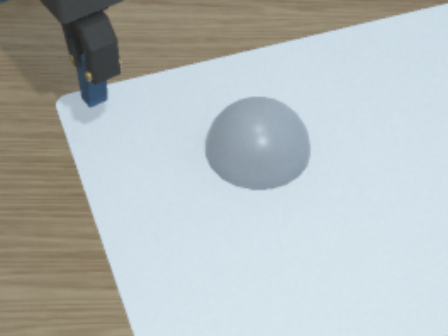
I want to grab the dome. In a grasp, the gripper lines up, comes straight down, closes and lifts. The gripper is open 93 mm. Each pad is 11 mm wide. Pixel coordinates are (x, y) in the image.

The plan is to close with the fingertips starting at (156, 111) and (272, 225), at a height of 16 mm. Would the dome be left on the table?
Yes
